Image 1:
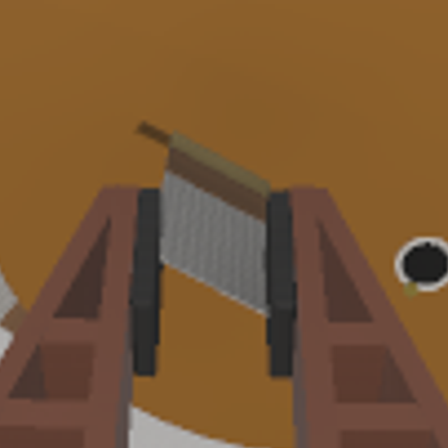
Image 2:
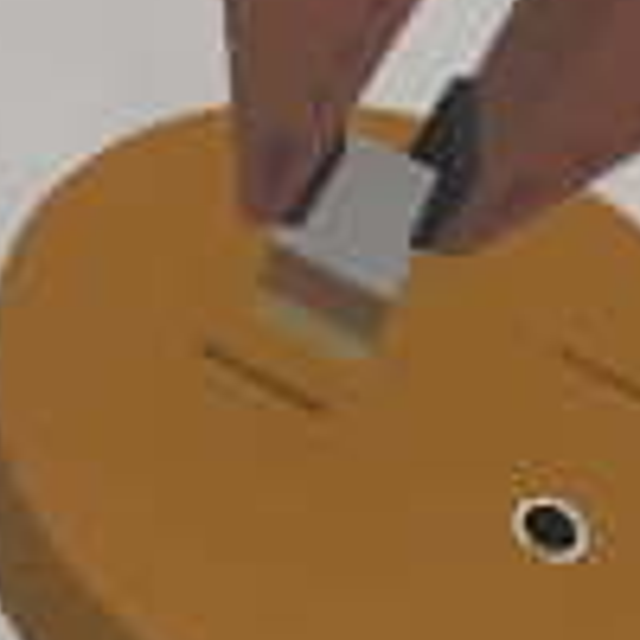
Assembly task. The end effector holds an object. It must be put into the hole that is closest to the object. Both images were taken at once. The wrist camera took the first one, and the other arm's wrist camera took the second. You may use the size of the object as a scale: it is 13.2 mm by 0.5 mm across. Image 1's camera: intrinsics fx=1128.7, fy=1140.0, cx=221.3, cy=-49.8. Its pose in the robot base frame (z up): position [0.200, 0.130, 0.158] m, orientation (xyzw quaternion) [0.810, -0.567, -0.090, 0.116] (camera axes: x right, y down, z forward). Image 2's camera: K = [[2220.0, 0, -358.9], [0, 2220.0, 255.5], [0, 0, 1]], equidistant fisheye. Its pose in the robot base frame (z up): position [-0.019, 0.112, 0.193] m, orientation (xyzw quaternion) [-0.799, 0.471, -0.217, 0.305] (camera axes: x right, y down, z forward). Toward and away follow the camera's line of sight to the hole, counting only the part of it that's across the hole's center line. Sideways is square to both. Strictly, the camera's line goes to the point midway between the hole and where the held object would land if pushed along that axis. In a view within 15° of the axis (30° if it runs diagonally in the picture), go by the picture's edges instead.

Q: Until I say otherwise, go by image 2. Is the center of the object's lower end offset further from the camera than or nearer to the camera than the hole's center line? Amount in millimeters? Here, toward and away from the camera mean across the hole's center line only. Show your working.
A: Image 2: tip at [307, 340], hole at [261, 376]
Image 1: tip at [221, 158], hole at [191, 153]
Let g be the gap along the axis, d the offset away from image 2's camera, and s the offset to the right in image 2
s ≈ 3.0 mm
In image 2 it looks 5.0 mm out along the axis: 0.7 g + 0.71 d - 0.01 s = 5.0
In image 1 it looks 0.3 mm out along the axis: 0.45 g - 0.86 d + 0.23 s = 0.3
Solving: g = 4.4 mm, d = 2.8 mm
=> 2.8 mm further
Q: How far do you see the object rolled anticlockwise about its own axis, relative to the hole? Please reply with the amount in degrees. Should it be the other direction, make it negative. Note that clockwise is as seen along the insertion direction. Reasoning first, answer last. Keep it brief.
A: Across its tip, its midline runs from [250, 310] to [365, 371]
Matched to the hole, that would run from [249, 312] to [366, 369]
So it's rolled about 2° clockwise
=> -2
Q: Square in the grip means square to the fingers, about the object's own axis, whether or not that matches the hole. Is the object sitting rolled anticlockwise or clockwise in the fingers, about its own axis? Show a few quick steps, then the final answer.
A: Across its tip, its midline runs from [250, 310] to [365, 371]
Square in the fingers, that would run from [244, 332] to [370, 348]
So it's rolled about 29° clockwise
=> Clockwise
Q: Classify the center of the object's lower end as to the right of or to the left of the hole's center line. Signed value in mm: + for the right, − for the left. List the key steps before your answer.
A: Tip at [307, 340], hole at [261, 376]
Gap along the axis ≈ 4.4 mm
Pushed straight in, it lands at [296, 369]
Its miss has a component of 29.2 px to the right
Scale that way ≈ 9.84 px/mm
Offset = 29.2 / 9.84 = 3.0 mm
=> +3.0
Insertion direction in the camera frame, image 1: [0.01, -0.29, 0.96]
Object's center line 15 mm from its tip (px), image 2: [346, 233]
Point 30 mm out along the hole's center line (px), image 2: [345, 159]
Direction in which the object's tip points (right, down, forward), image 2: [-0.04, 0.70, 0.71]
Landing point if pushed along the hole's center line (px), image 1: [222, 141]
